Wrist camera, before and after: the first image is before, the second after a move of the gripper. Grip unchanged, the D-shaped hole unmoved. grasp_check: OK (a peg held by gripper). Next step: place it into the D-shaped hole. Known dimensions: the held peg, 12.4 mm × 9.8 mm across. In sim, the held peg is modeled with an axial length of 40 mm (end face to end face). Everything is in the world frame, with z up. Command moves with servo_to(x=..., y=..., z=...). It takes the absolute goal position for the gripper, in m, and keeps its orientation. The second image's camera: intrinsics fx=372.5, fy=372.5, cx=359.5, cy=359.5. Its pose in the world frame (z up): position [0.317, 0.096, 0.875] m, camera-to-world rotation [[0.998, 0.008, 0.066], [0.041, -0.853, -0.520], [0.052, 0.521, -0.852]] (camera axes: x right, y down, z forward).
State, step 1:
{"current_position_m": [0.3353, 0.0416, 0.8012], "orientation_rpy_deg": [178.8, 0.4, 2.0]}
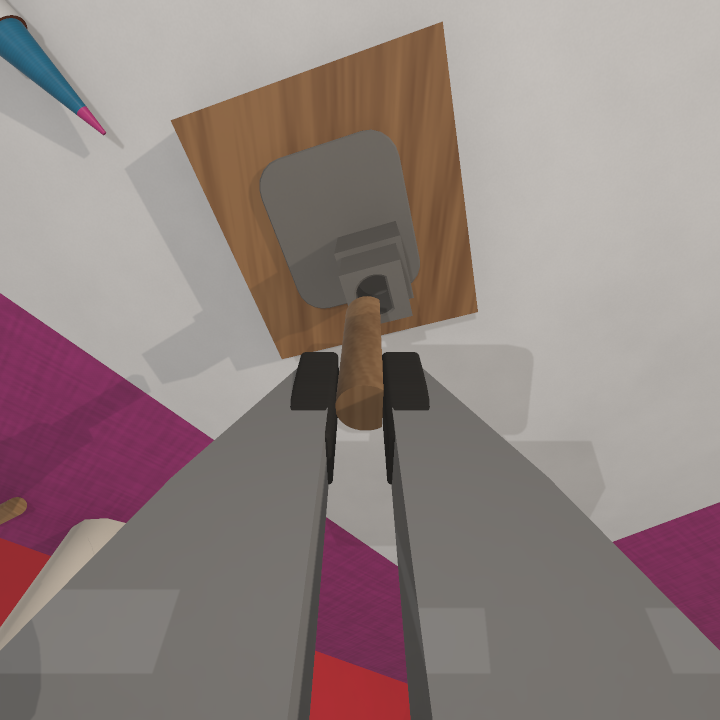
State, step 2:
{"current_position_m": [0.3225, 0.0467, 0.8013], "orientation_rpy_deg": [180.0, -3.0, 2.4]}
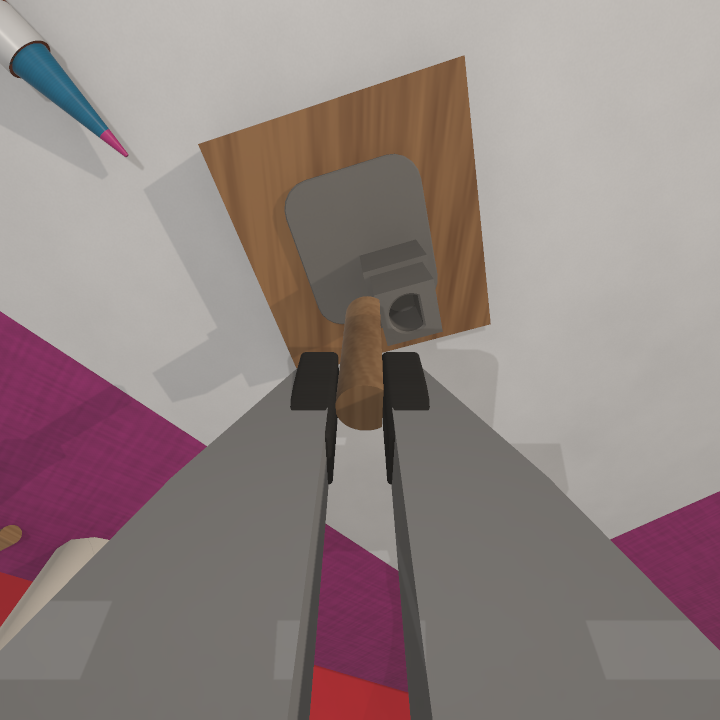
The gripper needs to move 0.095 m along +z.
servo_to(x=0.3225, y=0.0467, z=0.8963)
